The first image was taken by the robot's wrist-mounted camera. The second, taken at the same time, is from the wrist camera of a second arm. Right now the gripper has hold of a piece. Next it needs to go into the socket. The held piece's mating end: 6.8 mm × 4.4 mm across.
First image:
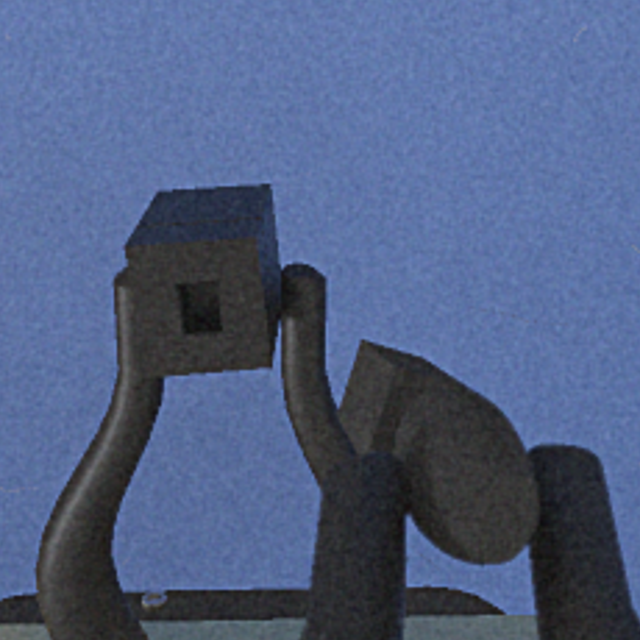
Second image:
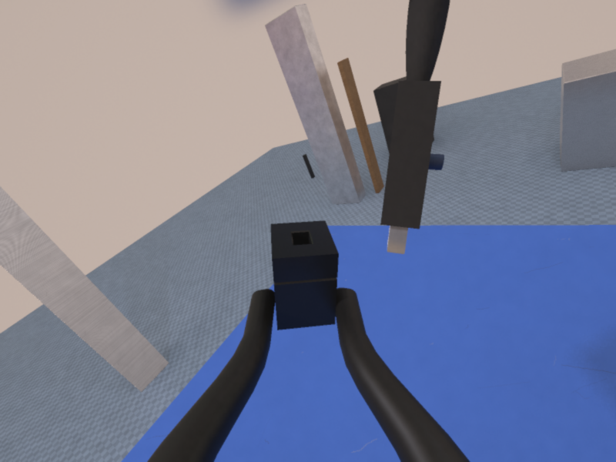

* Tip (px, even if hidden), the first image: (374, 379)
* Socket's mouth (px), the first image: (200, 309)
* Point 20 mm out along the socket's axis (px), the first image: (177, 372)
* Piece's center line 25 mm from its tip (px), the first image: (398, 405)
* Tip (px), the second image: (395, 250)
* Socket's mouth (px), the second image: (301, 237)
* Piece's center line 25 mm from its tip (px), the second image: (408, 155)
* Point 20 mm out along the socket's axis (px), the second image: (300, 172)
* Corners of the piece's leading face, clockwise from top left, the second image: (386, 247), (403, 249), (404, 254), (386, 252)
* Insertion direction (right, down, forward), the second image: [0.01, 0.88, 0.48]
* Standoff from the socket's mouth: 1 mm
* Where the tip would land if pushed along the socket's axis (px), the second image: (394, 254)
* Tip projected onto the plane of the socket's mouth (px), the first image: (373, 375)

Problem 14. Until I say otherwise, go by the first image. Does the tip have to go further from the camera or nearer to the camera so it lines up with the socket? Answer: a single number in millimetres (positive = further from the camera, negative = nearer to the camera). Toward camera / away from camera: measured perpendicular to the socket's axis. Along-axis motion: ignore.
-7

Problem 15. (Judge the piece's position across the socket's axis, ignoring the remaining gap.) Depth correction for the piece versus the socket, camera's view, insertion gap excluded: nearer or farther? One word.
nearer

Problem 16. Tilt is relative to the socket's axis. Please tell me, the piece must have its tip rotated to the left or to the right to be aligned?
To the right.

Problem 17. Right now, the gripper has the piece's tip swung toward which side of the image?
Left

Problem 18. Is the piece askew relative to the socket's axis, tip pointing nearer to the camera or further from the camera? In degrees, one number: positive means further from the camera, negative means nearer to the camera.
20

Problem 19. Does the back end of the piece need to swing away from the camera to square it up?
Yes

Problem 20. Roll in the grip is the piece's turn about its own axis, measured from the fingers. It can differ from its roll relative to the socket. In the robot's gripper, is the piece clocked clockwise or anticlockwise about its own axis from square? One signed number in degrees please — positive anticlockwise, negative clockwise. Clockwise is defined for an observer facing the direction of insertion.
-20

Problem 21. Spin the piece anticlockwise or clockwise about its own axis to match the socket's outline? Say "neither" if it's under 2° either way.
Anticlockwise

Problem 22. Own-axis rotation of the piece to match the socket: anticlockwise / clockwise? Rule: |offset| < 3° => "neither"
Anticlockwise

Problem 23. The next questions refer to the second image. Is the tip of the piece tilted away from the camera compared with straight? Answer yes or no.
no

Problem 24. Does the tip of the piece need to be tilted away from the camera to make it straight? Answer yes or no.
yes
